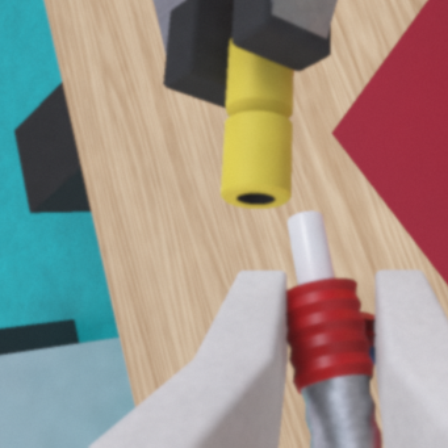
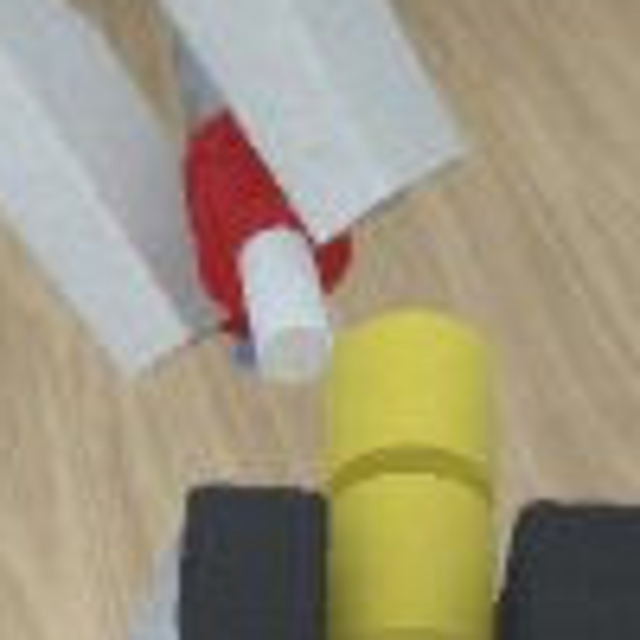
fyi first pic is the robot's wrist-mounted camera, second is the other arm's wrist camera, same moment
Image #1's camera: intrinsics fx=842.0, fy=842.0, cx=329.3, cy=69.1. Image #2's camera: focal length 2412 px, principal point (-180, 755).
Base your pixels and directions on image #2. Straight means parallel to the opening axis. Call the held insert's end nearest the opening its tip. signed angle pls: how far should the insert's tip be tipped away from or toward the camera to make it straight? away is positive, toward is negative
+5°
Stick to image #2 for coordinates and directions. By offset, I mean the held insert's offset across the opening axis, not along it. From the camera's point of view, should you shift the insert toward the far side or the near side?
The near side
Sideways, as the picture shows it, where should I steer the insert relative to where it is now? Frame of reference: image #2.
Further right
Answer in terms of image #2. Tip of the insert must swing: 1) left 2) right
1
